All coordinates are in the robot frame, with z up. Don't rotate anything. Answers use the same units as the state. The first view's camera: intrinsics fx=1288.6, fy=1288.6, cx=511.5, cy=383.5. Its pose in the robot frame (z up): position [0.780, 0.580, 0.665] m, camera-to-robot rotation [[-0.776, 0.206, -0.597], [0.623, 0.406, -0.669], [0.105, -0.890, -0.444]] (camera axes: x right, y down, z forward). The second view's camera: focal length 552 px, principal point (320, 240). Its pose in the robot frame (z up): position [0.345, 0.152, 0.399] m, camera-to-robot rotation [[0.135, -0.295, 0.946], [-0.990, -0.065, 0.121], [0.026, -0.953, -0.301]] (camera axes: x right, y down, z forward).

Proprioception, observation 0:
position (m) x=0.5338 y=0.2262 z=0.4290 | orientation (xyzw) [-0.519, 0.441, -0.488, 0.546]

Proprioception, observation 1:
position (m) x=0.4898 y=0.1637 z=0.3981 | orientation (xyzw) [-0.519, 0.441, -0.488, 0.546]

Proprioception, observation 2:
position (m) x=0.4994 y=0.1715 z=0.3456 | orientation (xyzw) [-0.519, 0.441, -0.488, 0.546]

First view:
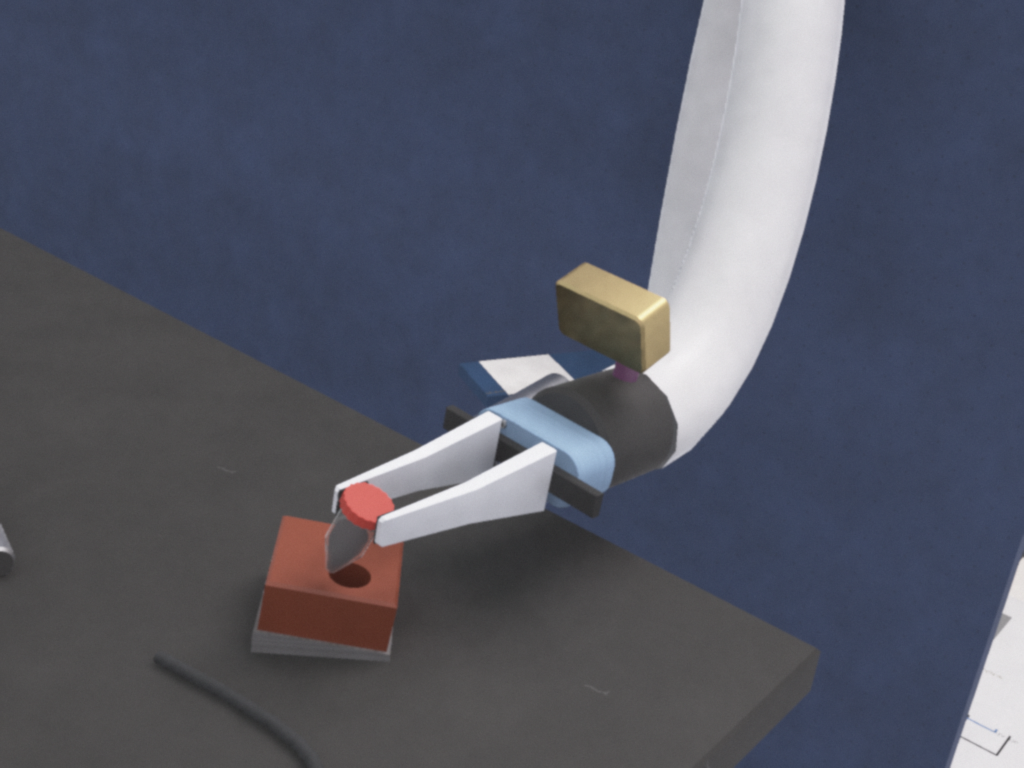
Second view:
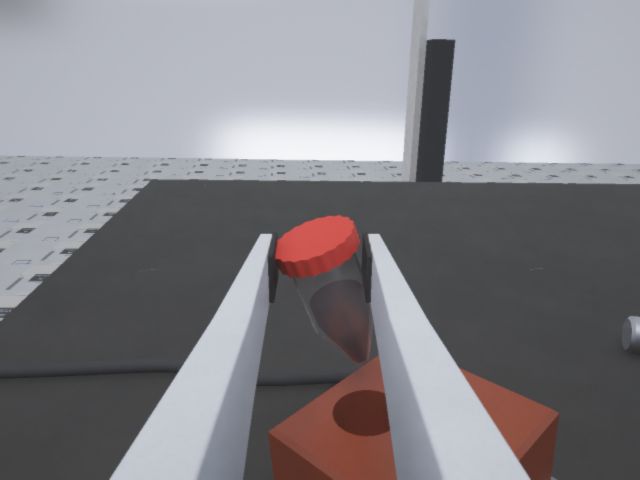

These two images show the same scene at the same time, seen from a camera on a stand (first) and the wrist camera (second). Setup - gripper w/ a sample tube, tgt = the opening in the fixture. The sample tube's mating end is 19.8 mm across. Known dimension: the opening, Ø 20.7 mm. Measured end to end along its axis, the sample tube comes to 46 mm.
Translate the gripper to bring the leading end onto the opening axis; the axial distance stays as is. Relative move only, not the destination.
x=-0.0140 y=-0.0023 z=-0.0012
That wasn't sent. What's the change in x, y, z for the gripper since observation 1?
x=0.0096 y=0.0078 z=-0.0525
